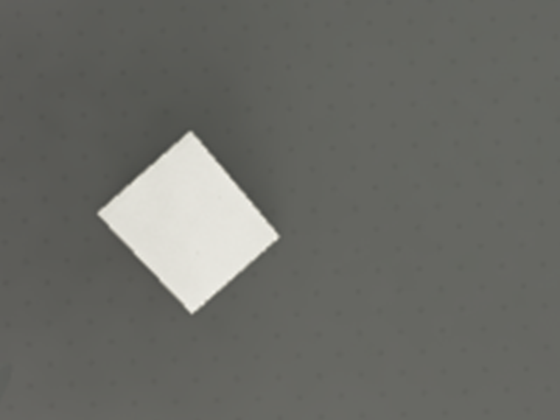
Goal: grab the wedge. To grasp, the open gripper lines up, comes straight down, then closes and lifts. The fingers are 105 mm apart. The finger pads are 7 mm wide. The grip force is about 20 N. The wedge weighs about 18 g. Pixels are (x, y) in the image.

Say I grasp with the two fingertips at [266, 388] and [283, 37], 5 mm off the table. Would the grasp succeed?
No
